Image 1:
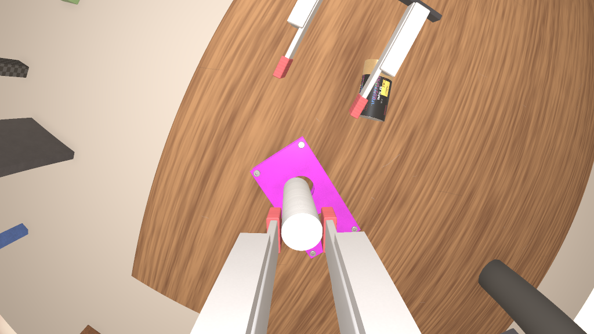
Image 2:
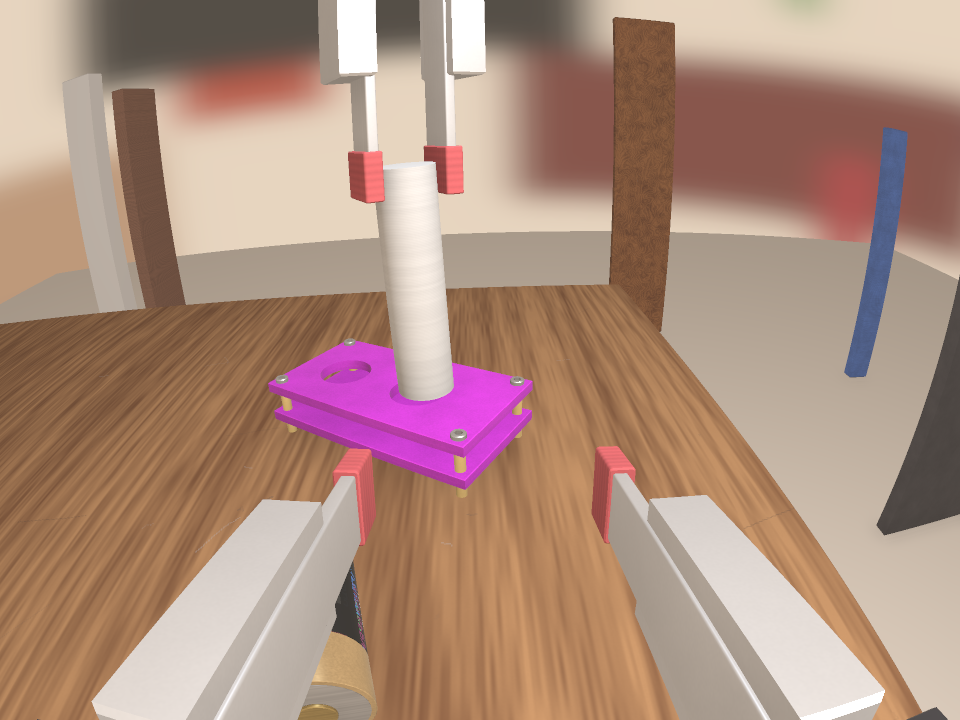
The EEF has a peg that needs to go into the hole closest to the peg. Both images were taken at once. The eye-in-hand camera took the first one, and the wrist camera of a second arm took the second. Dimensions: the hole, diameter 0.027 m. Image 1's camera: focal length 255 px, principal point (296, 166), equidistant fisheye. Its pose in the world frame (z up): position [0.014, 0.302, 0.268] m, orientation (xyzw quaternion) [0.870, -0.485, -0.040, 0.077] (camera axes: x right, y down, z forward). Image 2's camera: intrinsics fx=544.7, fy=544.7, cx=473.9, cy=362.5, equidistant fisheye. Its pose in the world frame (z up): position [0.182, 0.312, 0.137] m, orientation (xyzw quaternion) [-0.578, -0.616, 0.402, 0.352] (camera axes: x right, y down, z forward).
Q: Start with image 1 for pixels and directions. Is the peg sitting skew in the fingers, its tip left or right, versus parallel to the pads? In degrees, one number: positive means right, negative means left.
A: -2
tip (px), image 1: (296, 190)
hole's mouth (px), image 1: (301, 188)
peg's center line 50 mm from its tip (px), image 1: (298, 205)
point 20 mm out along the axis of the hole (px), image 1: (301, 194)
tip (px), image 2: (426, 386)
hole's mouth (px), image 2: (417, 391)
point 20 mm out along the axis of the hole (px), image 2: (414, 352)
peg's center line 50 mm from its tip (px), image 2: (415, 286)
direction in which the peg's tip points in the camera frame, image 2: [0.06, 0.90, 0.44]
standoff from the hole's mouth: 0.6 mm
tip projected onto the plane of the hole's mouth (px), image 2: (426, 387)
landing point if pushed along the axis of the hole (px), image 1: (296, 189)

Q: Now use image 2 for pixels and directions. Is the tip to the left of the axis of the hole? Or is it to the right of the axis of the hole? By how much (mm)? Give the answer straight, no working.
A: right, 4.1 mm

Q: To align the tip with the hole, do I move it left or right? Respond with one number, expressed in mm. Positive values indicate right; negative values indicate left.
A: -4.1
